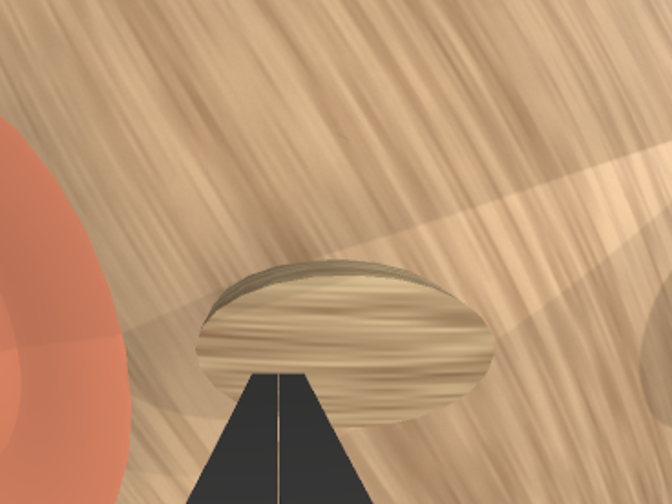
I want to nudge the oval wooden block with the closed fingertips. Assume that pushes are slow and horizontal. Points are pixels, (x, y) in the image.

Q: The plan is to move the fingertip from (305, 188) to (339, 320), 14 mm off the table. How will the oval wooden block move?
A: It slides along with almost no turn.
